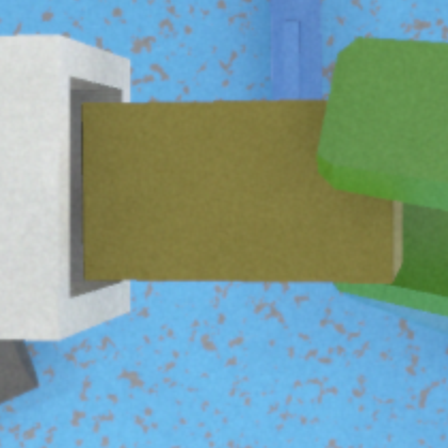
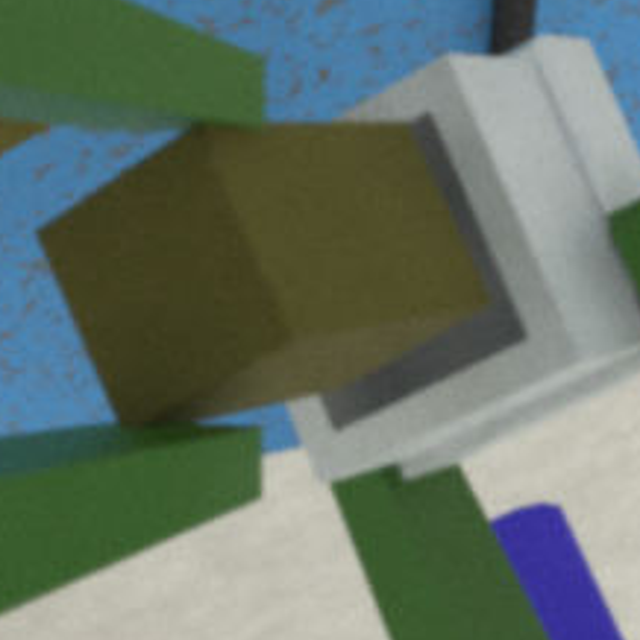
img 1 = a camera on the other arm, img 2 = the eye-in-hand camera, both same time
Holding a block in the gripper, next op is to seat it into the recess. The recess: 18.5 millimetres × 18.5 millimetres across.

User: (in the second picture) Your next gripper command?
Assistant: Roll the block 2° clockwise, as seen from its tail end. Move the block 1.3 mm down in the image. Then push it straight in.
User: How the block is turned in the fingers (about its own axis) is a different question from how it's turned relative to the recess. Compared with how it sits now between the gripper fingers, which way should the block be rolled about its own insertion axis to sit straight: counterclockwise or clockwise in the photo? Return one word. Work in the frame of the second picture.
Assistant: clockwise
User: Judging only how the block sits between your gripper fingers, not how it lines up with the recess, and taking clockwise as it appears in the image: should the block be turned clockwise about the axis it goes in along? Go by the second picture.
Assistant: Yes
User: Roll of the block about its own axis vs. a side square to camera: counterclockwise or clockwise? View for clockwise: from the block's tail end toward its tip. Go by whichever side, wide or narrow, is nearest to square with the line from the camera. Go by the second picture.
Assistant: Counterclockwise
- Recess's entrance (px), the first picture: [97, 186]
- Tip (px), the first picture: [103, 187]
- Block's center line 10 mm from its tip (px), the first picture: [212, 187]
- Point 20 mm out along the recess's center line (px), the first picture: [321, 186]
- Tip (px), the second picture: [374, 257]
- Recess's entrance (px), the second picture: [381, 274]
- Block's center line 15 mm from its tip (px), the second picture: [260, 271]
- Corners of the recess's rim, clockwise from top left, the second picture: [244, 215], [430, 109], [528, 338], [334, 433]
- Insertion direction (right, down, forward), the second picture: [0.45, -0.05, 0.89]
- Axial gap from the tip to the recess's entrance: 0.2 mm
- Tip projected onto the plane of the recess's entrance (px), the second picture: [375, 257]
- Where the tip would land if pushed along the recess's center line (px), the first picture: [101, 187]
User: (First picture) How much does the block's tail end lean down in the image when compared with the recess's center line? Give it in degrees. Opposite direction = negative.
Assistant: 0
